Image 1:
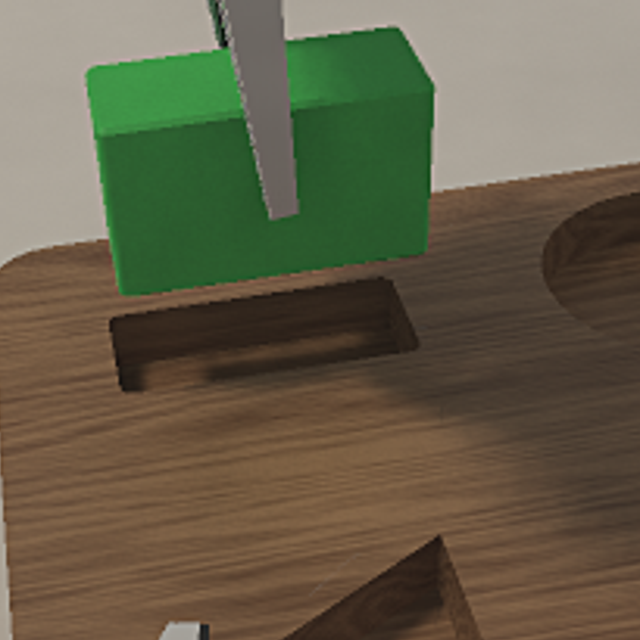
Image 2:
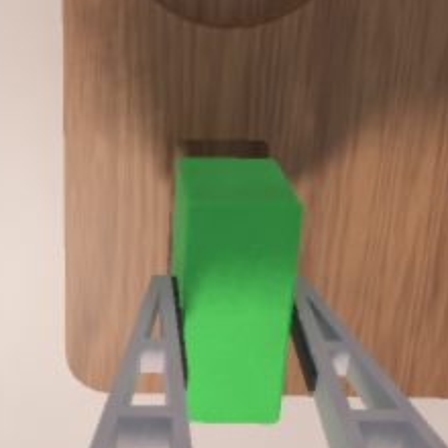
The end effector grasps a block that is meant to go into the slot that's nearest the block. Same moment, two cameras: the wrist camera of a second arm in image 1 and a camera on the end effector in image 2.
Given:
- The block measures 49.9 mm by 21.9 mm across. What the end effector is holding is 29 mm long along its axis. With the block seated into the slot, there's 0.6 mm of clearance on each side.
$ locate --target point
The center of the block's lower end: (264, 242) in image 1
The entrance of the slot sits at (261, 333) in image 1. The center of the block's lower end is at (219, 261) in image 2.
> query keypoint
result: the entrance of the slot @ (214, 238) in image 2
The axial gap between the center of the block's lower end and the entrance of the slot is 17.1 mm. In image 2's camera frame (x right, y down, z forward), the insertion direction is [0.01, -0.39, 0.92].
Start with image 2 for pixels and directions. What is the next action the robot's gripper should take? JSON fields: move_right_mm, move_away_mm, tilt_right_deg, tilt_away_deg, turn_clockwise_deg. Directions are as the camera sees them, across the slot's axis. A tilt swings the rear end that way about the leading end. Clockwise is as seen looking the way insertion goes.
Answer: {"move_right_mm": 0.4, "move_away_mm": 1.7, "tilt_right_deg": 0, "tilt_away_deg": 0, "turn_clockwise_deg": 0}
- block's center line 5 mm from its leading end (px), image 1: (262, 216)
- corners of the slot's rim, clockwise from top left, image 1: (107, 317), (389, 275), (423, 349), (121, 395)
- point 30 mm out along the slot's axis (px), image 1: (251, 175)
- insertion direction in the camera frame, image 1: [0.07, 0.70, 0.71]
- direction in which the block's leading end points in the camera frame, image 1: [0.06, 0.70, 0.71]
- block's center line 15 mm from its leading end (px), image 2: (227, 289)
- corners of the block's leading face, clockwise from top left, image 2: (180, 159), (273, 161), (254, 352), (170, 351)
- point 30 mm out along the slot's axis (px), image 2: (230, 292)
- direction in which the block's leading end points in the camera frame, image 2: [0.01, -0.39, 0.92]
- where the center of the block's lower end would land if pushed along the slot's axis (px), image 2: (211, 232)
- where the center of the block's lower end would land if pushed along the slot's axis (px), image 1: (268, 328)
